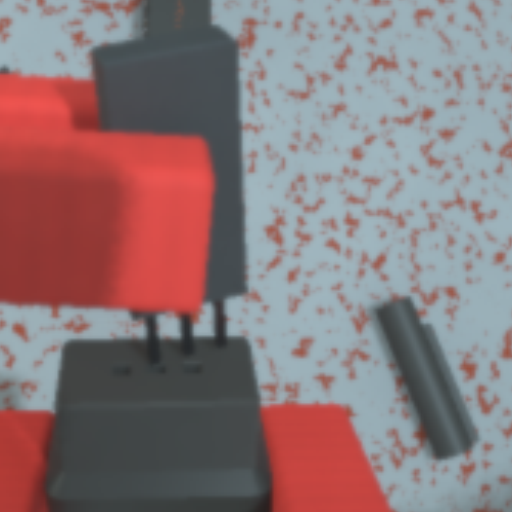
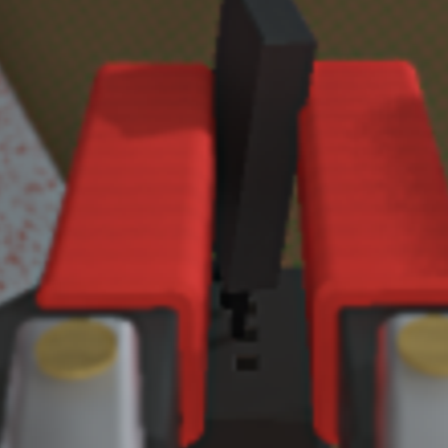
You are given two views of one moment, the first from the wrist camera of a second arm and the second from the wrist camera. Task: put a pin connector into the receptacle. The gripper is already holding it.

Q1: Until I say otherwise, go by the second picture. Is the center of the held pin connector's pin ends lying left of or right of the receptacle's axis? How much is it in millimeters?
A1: Left, 1.8 mm
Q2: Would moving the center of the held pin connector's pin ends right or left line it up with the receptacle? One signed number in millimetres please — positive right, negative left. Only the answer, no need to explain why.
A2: 1.8
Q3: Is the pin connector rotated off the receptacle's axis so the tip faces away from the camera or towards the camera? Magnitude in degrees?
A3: Away, 4°
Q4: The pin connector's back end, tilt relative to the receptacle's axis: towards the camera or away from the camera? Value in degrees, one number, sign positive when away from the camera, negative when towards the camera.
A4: -4
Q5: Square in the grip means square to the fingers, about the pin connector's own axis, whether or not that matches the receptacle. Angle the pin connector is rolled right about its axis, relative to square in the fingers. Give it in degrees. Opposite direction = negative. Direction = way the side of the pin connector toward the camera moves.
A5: 15
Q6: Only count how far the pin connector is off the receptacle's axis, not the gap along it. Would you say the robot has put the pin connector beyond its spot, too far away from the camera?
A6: Yes
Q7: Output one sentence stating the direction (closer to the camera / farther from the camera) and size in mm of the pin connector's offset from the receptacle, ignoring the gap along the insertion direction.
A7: The pin connector is 3.2 mm farther from the camera.
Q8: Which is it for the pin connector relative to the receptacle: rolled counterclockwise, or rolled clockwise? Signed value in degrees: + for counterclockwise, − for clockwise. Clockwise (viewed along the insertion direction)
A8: 16
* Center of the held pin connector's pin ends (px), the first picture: (188, 352)
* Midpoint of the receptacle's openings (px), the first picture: (156, 367)
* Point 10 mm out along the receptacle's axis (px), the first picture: (154, 277)
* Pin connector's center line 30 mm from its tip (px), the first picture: (165, 66)
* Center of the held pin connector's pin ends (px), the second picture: (226, 305)
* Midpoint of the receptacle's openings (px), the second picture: (246, 334)
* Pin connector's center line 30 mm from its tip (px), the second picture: (266, 24)
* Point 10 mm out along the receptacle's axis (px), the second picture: (247, 241)
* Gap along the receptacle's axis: 0.6 mm
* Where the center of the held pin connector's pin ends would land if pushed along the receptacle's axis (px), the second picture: (226, 310)
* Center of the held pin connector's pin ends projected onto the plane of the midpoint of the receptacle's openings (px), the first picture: (188, 357)
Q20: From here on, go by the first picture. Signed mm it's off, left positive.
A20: -3.2 mm
